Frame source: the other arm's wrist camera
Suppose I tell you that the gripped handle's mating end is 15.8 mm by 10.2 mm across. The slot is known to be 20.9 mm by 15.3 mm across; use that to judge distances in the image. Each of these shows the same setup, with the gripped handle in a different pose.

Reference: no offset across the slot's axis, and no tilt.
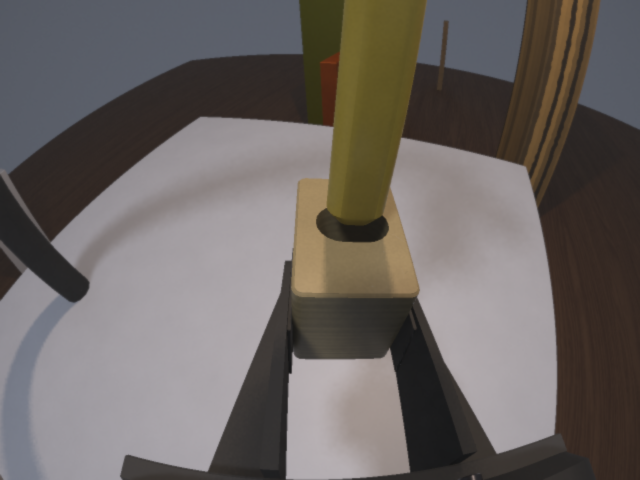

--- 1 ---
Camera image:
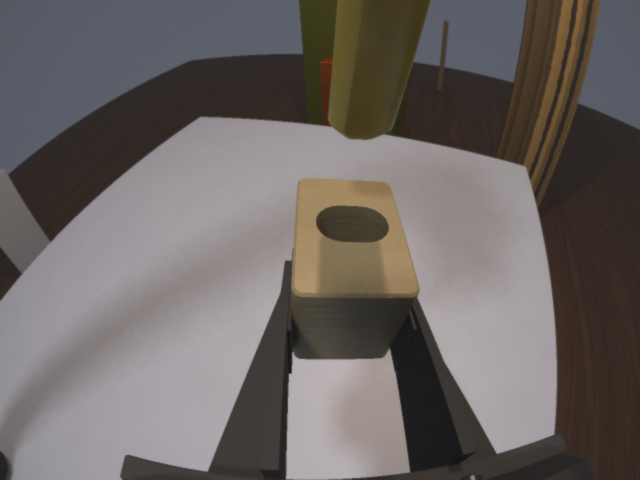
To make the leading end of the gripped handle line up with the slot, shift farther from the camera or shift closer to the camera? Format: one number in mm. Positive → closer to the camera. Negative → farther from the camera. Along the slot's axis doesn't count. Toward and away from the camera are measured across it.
5.5

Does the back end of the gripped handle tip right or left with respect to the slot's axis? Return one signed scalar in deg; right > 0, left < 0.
3

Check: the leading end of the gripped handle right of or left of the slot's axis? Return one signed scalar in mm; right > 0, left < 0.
-2.1
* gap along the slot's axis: 25.6 mm

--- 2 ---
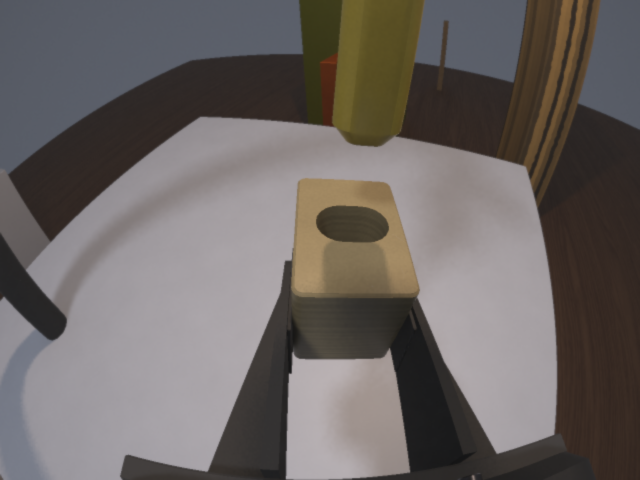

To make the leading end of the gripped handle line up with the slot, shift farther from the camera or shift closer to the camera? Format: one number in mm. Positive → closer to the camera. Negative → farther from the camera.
0.3

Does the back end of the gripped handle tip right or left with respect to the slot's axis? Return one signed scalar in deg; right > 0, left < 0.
0

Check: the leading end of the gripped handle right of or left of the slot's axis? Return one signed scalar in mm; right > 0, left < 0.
-0.4
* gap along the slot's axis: 25.8 mm

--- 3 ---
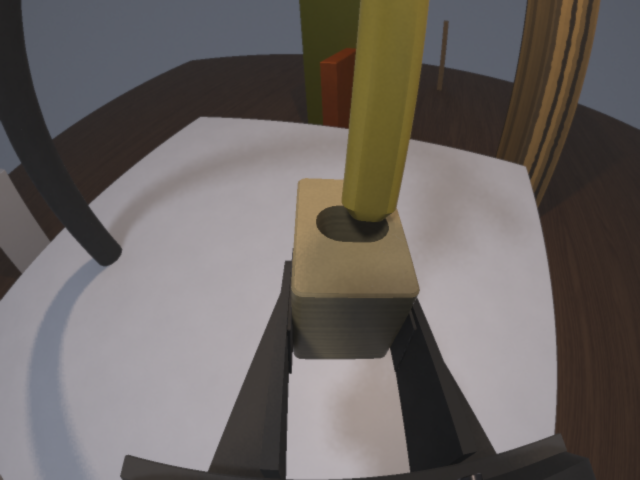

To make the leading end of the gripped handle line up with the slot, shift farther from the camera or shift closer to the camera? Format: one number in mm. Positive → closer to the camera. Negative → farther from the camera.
3.5

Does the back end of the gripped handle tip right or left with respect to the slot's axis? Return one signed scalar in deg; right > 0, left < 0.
-2

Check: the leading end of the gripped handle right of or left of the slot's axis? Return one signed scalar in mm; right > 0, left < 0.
3.7
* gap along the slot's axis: 0.7 mm

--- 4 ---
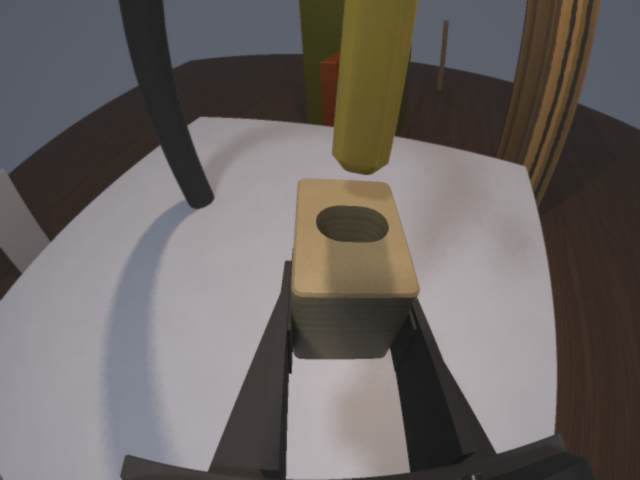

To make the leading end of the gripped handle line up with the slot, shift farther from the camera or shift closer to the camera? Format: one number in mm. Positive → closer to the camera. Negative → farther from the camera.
8.7

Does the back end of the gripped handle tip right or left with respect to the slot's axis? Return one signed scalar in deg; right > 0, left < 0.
0
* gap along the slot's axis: 12.9 mm

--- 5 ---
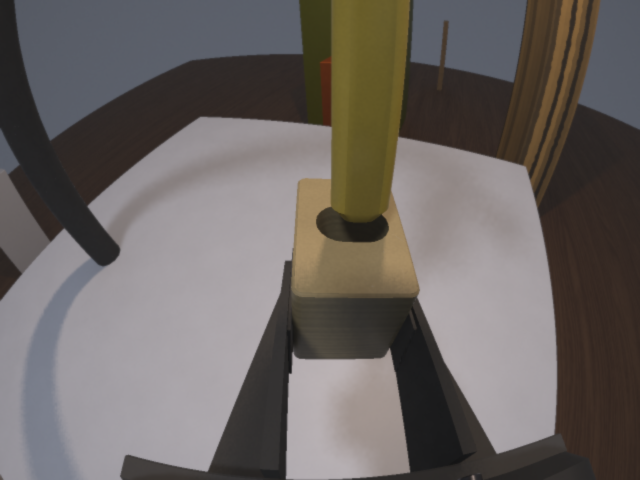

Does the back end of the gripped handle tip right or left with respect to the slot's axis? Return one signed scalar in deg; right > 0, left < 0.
-5

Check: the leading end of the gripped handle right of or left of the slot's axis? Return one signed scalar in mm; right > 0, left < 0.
1.3
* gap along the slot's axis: 2.9 mm

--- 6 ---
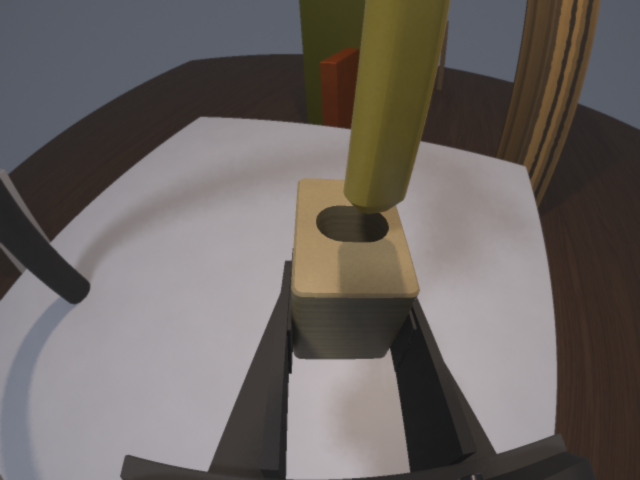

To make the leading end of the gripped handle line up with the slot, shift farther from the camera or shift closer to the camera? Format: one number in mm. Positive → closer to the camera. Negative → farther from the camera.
-4.0

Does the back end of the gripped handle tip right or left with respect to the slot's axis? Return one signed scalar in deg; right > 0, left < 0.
0

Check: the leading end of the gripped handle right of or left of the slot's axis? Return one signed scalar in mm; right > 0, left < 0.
4.2
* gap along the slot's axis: 10.6 mm

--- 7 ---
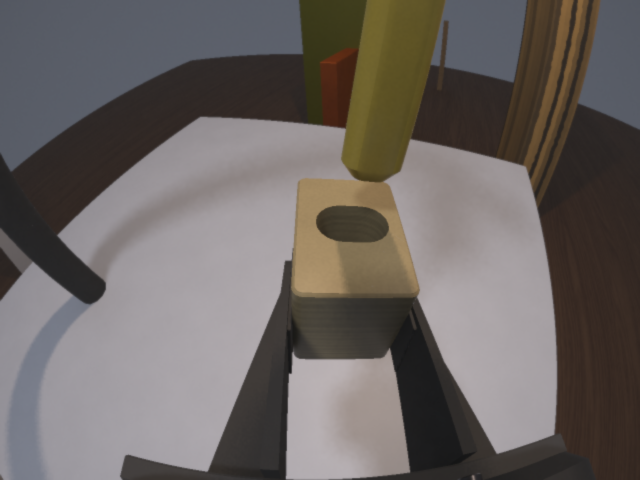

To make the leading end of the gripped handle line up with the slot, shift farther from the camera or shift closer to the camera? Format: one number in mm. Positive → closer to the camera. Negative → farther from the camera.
2.9

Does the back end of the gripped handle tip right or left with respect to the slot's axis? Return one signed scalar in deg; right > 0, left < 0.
3

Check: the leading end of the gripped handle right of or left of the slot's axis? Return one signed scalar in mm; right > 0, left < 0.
2.0
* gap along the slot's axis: 14.7 mm
